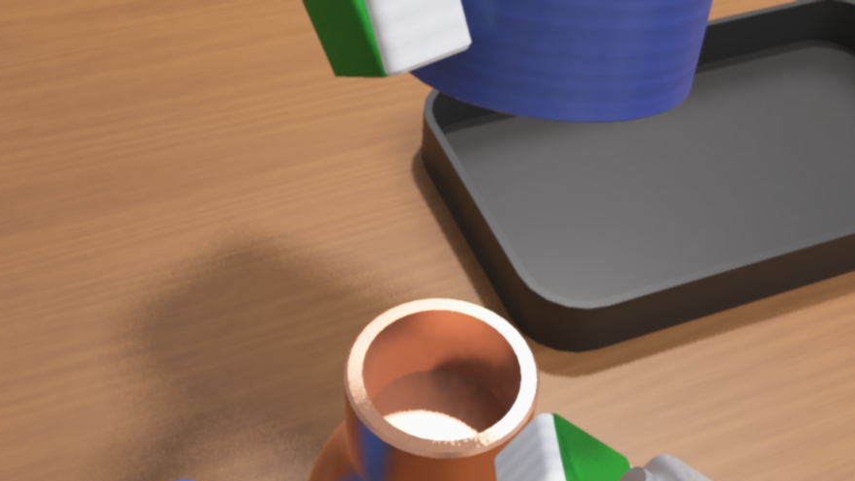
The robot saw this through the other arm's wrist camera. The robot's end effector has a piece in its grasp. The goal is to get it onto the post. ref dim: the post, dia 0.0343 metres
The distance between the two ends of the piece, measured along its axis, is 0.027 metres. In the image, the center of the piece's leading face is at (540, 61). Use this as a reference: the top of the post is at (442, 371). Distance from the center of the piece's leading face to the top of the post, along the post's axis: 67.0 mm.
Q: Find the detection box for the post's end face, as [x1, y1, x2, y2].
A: [348, 299, 535, 451]

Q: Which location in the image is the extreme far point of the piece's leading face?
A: (541, 14)

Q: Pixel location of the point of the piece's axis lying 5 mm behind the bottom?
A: (547, 23)

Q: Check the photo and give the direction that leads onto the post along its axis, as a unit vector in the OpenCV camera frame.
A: [-0.02, 0.67, 0.74]

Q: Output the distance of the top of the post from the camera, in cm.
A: 18.5 cm

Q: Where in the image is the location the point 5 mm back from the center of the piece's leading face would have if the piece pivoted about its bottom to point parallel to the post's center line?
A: (545, 28)

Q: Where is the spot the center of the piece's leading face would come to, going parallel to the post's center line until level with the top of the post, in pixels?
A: (493, 370)

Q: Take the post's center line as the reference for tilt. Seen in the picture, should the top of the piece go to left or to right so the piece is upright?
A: left

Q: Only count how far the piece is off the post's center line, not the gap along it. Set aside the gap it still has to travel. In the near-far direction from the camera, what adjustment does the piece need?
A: Move it nearer the camera.

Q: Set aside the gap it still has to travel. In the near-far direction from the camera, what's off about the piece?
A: It's too far from the camera.

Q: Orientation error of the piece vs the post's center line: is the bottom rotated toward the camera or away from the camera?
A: Toward

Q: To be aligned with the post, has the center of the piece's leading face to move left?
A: Yes

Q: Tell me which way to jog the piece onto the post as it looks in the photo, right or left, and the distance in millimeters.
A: Left, 9.0 millimeters
